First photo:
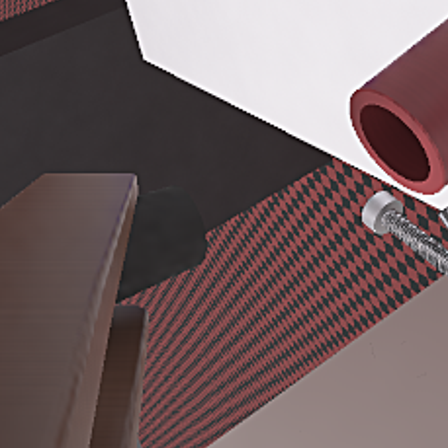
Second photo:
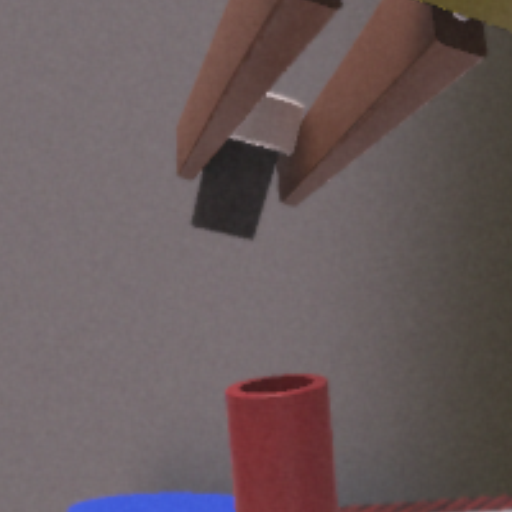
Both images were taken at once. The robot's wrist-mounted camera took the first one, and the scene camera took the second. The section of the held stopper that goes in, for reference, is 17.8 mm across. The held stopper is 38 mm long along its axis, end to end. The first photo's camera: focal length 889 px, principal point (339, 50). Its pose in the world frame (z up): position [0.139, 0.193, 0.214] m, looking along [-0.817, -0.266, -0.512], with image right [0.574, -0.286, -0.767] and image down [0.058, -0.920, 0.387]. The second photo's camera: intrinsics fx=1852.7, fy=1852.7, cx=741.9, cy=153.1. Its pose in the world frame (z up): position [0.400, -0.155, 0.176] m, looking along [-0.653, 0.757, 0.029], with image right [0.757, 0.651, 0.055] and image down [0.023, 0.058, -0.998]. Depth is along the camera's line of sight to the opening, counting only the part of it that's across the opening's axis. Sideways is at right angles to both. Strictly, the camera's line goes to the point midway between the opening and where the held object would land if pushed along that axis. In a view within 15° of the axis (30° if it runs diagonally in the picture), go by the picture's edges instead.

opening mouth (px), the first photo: (393, 143)

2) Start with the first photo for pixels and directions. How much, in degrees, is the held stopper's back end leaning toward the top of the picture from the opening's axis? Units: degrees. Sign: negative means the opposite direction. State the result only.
15.9

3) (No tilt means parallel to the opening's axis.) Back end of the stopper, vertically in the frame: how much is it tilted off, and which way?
15.9°, up
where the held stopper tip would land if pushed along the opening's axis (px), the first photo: (321, 117)
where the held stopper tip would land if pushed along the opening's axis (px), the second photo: (233, 373)
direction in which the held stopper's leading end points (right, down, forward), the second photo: [-0.22, 0.97, -0.13]
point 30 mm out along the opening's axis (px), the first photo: (280, 240)
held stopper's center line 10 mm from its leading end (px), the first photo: (138, 242)
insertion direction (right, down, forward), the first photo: [0.71, -0.54, 0.46]

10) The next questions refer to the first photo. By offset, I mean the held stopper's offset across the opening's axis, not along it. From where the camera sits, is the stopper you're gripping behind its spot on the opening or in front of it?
Behind
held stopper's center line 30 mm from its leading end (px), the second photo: (250, 122)

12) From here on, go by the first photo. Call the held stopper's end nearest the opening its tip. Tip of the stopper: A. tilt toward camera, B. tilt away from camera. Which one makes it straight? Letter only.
A
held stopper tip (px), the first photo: (184, 225)
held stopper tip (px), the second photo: (221, 233)

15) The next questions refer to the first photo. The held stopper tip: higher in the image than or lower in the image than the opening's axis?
higher
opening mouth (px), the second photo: (276, 384)
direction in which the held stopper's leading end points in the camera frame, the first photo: [0.77, -0.22, 0.60]
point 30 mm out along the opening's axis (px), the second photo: (267, 267)

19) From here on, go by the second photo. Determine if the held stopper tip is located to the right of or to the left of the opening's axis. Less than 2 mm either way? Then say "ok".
left

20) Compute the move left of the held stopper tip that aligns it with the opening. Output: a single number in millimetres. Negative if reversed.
-10.5
